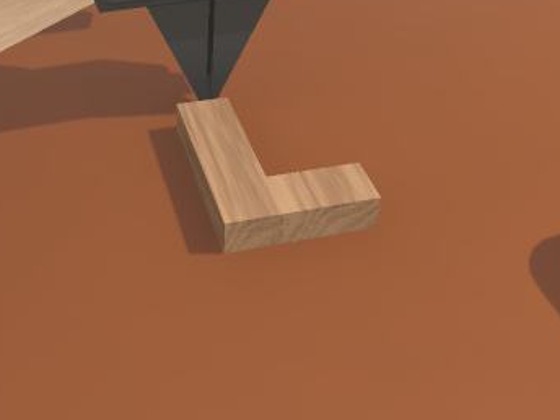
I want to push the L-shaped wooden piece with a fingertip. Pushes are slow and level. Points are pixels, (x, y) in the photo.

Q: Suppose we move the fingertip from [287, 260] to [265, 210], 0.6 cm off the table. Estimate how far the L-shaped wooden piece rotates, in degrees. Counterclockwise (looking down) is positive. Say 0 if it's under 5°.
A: 0
